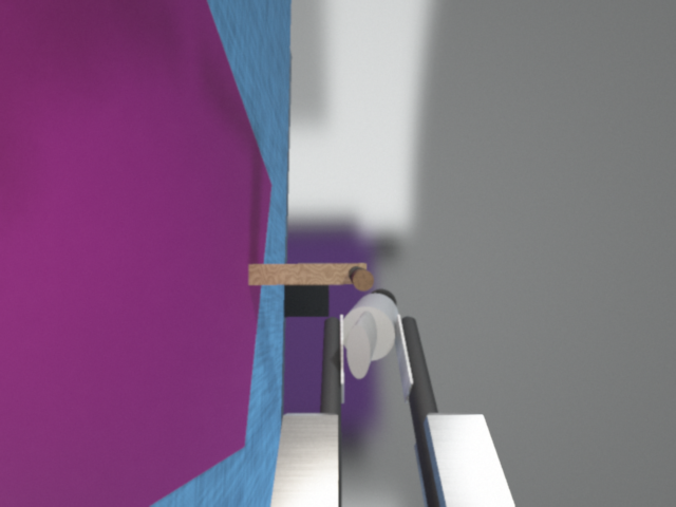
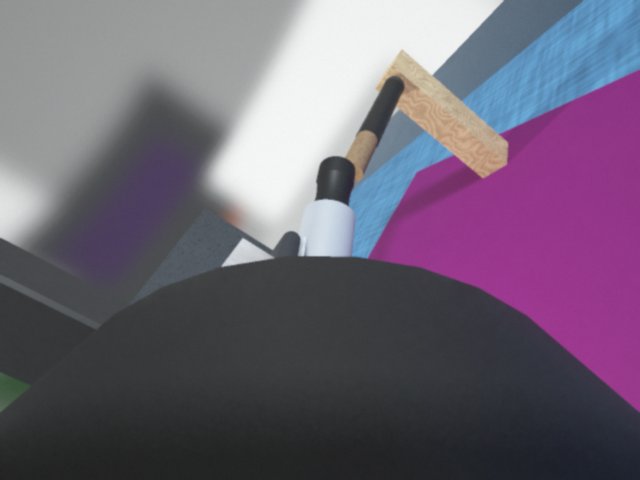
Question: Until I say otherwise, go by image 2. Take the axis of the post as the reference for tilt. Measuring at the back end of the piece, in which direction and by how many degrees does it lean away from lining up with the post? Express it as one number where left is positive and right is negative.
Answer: -14°
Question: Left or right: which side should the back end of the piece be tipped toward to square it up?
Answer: Left
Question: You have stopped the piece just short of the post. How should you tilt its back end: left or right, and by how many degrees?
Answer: Left, 14°
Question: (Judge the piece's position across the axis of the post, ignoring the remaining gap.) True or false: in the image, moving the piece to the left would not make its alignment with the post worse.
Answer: False
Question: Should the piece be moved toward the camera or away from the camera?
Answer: away from the camera
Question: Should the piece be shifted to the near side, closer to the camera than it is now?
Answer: No
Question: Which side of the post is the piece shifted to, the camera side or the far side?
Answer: The camera side, 15.3 mm.
